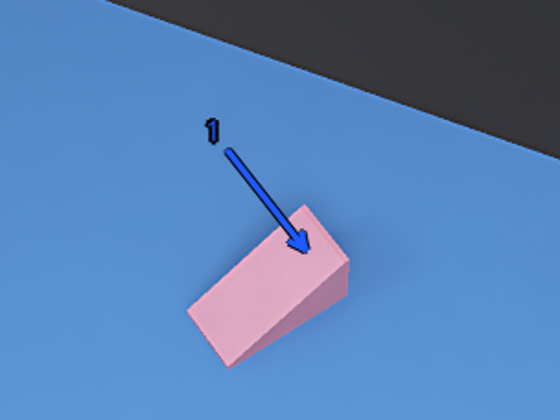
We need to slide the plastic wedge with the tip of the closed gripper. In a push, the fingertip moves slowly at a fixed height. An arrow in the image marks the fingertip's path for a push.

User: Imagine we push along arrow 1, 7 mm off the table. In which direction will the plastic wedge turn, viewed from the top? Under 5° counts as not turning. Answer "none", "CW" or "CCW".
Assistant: CW
